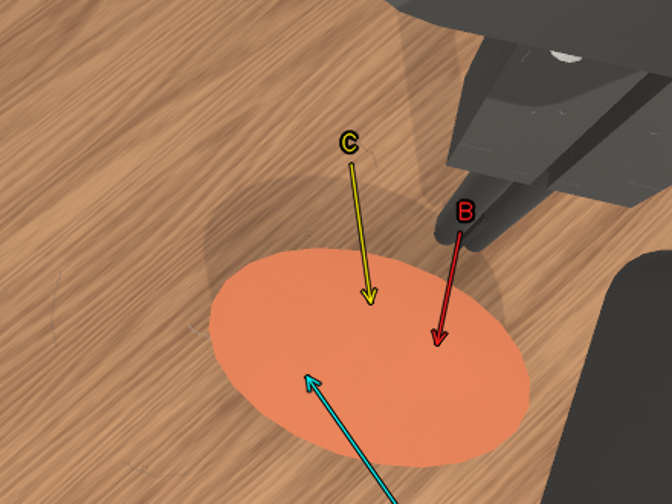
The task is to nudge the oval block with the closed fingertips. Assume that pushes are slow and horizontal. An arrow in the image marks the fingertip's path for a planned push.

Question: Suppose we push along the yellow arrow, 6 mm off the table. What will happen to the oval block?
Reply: It slides along with almost no turn.
